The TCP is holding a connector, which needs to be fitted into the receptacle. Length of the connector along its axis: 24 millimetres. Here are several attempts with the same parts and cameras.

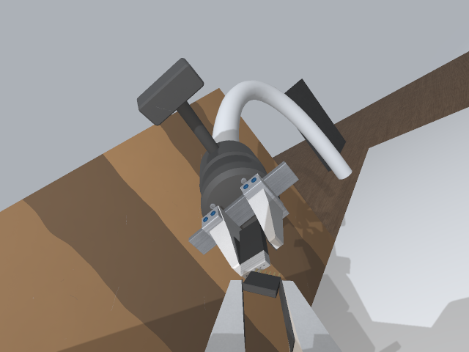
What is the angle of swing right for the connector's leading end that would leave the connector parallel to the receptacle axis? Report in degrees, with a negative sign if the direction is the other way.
-14.6
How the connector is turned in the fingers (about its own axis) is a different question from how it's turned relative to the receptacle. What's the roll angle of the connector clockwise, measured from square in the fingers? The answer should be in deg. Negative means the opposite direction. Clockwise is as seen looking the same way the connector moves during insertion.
4.0
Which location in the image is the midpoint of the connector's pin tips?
x=268, y=271
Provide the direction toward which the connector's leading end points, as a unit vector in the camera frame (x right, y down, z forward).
[0.31, -0.01, 0.95]

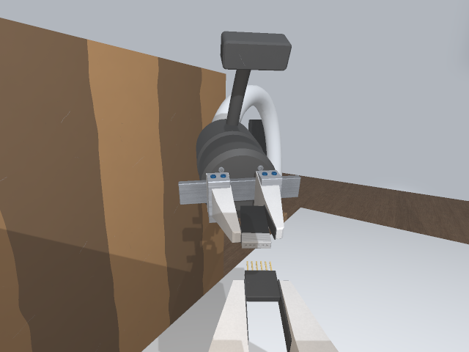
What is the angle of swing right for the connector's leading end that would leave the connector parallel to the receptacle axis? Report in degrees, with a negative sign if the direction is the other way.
0.0
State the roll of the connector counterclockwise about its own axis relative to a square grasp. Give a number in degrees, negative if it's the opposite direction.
0.0
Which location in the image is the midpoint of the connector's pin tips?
x=258, y=261
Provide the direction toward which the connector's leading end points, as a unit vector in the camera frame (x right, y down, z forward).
[0.00, -0.42, 0.91]

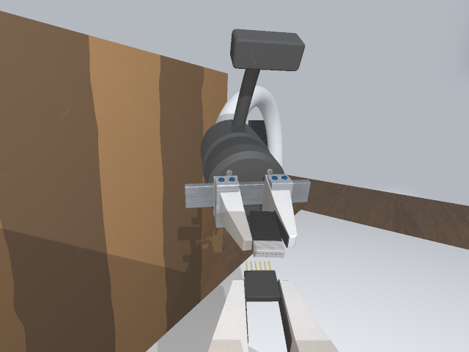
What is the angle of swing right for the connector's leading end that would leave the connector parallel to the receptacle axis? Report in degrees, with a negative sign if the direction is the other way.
1.4
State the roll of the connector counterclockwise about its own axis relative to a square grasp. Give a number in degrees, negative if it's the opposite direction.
0.0
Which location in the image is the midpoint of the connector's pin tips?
x=257, y=261
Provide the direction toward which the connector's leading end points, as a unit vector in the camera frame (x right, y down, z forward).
[-0.03, -0.42, 0.91]

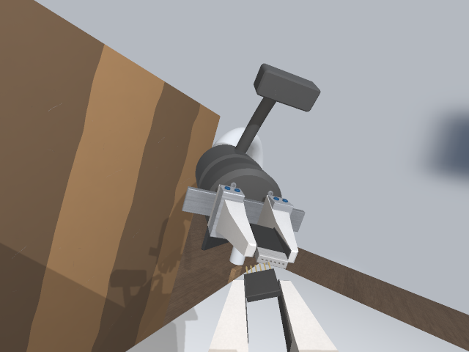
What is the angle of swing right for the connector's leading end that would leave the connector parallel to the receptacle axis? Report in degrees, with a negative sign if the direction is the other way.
-1.8
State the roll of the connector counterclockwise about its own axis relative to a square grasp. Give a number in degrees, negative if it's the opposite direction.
12.7
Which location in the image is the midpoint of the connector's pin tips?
x=257, y=264
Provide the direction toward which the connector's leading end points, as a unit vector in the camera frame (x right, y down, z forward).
[-0.03, -0.28, 0.96]

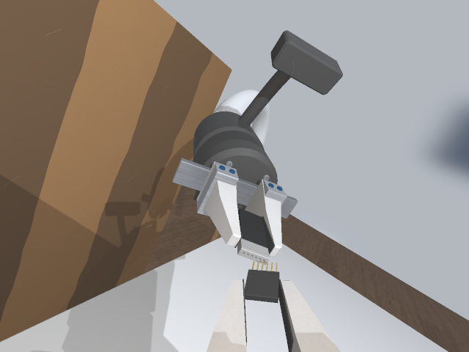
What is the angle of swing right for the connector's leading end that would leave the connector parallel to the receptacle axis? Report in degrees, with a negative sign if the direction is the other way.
-11.6
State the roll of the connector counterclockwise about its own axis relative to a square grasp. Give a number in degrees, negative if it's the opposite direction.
6.2
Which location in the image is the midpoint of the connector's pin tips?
x=265, y=262
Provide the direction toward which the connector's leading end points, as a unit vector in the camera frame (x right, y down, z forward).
[0.20, -0.40, 0.89]

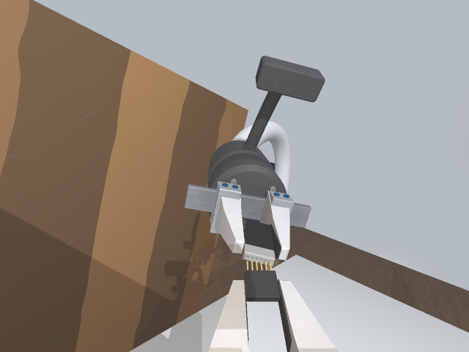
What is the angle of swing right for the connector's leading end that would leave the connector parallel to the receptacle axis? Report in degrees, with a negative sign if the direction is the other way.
4.4
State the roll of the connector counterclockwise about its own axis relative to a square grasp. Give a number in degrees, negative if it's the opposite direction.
0.0
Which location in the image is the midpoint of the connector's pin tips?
x=258, y=261
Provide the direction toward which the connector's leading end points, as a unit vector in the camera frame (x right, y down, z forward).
[0.00, -0.42, 0.91]

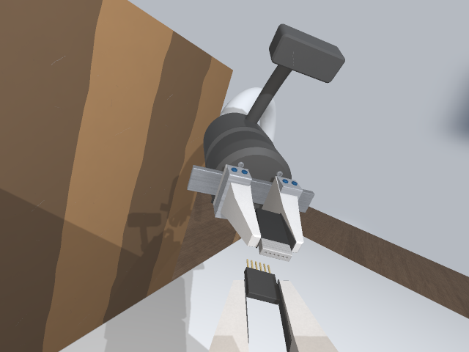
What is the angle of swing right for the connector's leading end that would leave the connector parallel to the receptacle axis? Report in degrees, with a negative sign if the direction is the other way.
1.6
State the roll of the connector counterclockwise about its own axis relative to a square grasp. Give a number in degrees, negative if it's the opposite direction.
-19.2
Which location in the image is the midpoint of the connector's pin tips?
x=257, y=262
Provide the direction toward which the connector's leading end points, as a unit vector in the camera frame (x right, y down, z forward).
[-0.02, -0.39, 0.92]

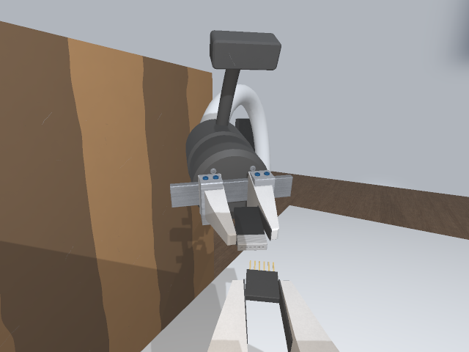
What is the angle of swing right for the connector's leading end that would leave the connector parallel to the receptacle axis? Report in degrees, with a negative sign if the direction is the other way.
-8.6
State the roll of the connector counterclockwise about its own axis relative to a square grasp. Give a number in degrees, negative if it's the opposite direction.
0.0
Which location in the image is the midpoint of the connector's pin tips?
x=261, y=261
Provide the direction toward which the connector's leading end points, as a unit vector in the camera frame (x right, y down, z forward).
[0.10, -0.42, 0.90]
